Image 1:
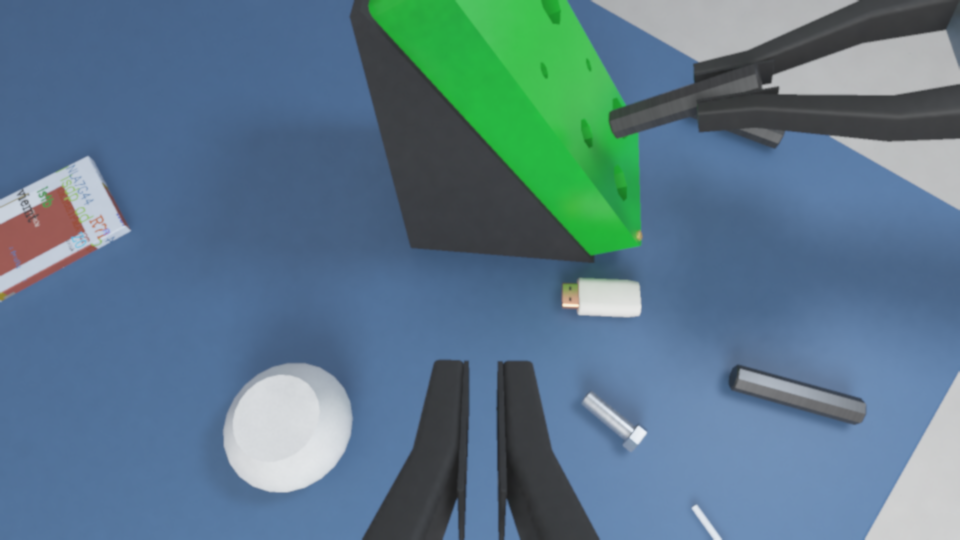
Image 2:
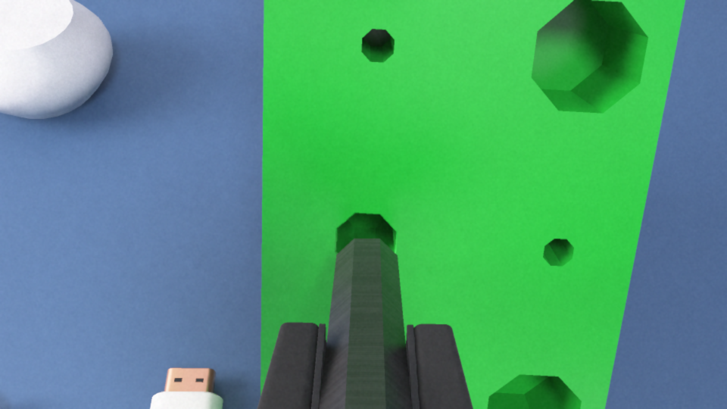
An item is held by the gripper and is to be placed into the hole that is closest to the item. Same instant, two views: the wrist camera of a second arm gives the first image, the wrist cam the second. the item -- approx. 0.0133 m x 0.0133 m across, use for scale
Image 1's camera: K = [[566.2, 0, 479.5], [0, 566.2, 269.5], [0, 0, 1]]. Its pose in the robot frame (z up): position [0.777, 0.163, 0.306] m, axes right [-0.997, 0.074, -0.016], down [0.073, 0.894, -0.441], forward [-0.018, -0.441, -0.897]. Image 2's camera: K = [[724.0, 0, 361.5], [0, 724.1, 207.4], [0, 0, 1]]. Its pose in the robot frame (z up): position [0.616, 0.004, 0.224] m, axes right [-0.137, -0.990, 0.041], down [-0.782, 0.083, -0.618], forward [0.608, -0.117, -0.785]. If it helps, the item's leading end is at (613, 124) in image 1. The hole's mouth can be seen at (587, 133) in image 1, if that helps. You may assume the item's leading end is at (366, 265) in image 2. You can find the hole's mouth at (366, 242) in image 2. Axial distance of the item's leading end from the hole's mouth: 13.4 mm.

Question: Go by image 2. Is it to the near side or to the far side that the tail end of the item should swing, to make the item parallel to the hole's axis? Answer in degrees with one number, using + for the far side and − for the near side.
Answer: 1

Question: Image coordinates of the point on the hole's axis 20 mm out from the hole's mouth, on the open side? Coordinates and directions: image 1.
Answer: (626, 121)

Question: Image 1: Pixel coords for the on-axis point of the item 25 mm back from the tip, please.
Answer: (665, 108)

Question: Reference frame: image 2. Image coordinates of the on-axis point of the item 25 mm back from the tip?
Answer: (366, 318)

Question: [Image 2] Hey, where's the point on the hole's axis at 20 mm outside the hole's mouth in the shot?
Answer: (365, 277)

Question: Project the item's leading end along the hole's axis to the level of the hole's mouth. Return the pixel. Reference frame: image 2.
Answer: (367, 242)

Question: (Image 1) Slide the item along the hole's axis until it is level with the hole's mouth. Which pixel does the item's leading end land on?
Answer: (587, 133)

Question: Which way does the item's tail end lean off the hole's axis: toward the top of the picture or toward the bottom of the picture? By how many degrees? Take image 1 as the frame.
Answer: 0°

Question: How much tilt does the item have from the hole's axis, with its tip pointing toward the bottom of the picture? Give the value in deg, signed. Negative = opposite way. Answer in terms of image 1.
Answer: 0
